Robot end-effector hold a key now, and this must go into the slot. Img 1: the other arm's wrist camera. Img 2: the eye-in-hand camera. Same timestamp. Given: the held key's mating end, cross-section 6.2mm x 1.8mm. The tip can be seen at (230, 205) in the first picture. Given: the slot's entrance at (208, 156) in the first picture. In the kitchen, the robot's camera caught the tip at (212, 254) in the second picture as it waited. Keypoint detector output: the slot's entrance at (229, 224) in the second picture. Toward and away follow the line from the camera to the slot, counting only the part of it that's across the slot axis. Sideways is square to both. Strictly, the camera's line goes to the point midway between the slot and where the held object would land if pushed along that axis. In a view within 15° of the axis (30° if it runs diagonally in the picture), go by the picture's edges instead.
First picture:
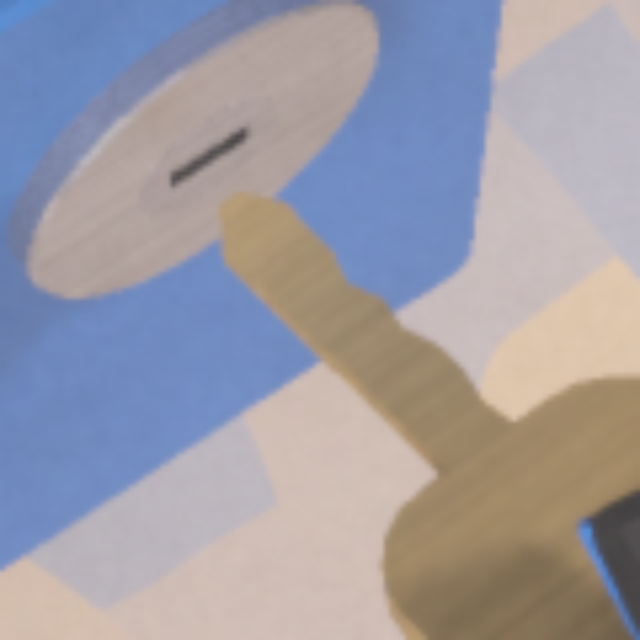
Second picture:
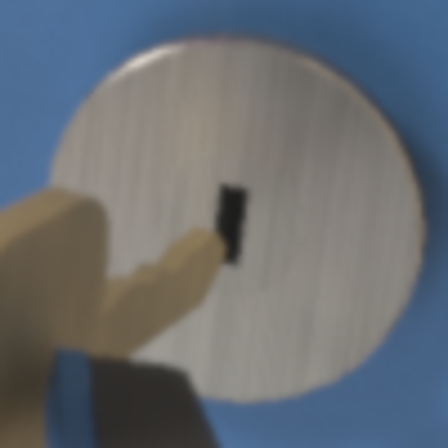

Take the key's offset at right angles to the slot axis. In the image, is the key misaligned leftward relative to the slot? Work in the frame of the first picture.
Yes

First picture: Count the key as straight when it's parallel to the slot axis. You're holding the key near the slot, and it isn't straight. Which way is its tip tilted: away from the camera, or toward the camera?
away

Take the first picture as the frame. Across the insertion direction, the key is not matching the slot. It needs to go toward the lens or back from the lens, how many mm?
Back from the lens, 0.9 mm.

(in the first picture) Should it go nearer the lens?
No

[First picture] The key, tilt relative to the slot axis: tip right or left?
left

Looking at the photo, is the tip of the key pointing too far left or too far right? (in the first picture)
It's pointing too far left.
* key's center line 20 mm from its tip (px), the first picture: (411, 382)
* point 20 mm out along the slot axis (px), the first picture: (375, 366)
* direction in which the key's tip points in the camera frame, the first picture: [-0.59, -0.63, 0.51]
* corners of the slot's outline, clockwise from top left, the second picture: (220, 183), (249, 188), (239, 266), (210, 261)
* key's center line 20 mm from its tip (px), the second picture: (117, 319)
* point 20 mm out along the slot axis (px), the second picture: (187, 312)
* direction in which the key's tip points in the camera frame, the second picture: [0.43, -0.10, 0.90]
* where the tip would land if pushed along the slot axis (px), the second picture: (221, 236)
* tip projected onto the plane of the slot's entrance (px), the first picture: (195, 161)
